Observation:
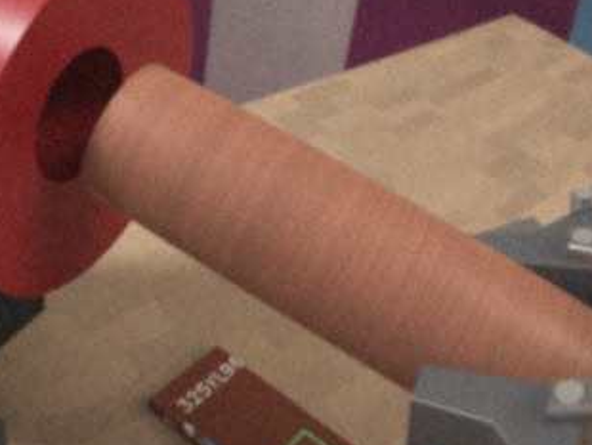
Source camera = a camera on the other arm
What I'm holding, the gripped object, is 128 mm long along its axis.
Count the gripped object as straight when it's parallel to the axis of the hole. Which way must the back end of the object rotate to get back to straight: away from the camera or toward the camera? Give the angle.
Toward the camera, 6.0°

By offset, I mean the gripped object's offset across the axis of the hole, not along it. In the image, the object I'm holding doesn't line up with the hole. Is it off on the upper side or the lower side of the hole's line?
upper

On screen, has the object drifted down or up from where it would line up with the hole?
Up

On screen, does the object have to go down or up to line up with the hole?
Down

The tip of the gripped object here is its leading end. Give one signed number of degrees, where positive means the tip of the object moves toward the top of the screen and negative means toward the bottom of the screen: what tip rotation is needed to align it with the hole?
-6.7

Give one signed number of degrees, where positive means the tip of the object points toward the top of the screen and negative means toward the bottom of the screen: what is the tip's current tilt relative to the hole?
6.7

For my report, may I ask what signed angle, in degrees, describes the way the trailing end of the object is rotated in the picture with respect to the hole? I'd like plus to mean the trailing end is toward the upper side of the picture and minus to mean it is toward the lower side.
-6.7°
